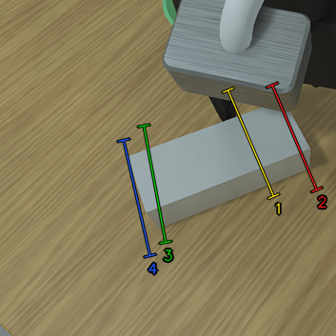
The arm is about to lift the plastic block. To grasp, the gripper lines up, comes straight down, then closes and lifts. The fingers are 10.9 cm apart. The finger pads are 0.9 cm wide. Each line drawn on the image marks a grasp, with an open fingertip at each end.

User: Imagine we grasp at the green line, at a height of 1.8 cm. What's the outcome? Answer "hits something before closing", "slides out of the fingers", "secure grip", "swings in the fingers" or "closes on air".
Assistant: secure grip
